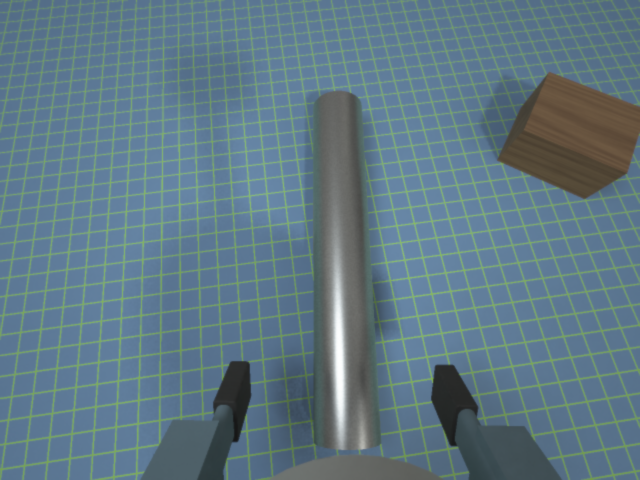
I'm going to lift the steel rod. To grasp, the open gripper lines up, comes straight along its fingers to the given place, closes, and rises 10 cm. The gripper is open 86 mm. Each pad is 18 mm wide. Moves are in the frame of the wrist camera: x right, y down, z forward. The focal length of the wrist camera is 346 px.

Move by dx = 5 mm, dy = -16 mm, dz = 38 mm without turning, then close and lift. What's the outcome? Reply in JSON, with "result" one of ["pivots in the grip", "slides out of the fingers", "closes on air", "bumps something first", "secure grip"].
{"result": "pivots in the grip"}

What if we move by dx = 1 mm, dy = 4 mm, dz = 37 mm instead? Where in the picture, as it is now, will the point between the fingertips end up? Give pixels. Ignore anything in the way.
(339, 361)

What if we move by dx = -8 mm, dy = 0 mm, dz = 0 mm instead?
(324, 380)

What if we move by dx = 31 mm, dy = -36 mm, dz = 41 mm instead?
(388, 291)

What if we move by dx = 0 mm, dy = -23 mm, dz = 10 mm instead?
(340, 326)
